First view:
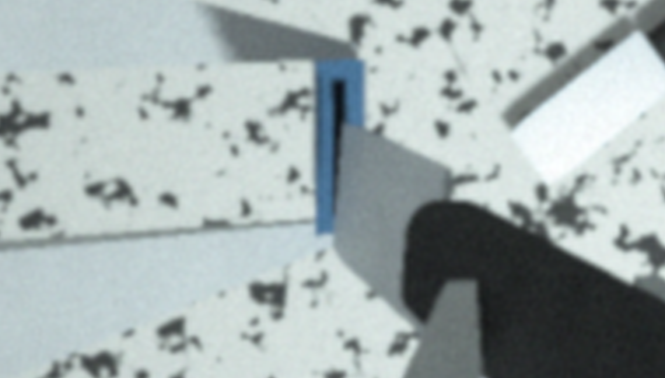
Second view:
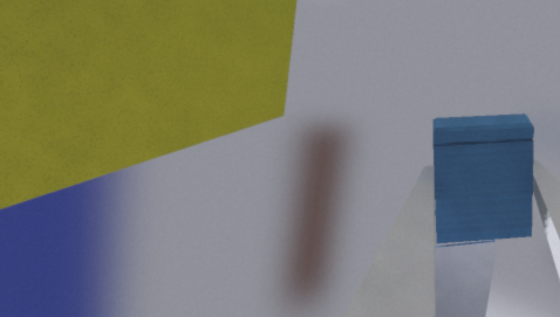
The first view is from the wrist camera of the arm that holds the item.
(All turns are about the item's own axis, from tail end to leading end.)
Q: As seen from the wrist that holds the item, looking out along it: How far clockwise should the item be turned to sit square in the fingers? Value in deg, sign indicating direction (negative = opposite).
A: -6

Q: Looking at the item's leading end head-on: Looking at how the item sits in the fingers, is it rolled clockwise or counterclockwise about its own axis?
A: counterclockwise

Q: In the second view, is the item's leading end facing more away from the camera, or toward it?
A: toward

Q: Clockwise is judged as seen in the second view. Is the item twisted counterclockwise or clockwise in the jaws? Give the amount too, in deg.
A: 6 degrees counterclockwise
